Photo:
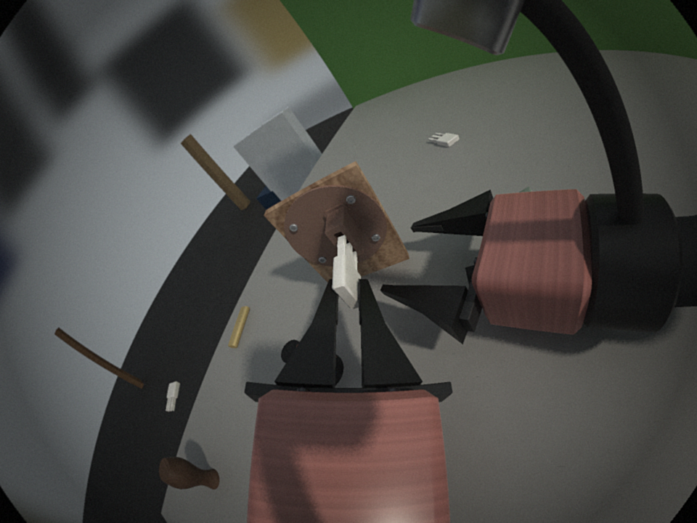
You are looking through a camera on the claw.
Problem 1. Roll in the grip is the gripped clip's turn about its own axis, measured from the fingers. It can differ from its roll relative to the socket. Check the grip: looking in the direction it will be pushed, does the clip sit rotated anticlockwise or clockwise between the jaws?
It sits rotated anticlockwise between the jaws.
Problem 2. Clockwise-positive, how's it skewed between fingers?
-27°
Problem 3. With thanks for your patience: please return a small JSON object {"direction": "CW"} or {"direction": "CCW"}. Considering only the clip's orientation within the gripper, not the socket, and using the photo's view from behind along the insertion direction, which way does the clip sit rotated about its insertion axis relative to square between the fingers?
{"direction": "CCW"}
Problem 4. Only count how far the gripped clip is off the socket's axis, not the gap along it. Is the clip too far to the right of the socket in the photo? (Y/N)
Y
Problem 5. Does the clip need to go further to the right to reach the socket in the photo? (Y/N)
N
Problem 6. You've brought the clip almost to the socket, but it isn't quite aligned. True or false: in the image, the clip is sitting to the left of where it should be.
False
